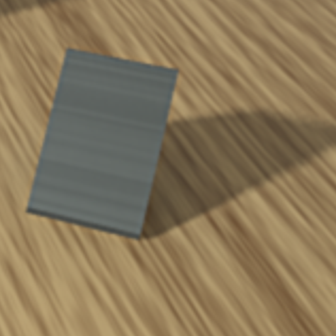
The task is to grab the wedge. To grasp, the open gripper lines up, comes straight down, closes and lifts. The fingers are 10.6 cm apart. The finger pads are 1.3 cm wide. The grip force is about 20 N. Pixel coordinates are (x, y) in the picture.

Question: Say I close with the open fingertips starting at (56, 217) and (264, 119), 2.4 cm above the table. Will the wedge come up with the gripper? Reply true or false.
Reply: false
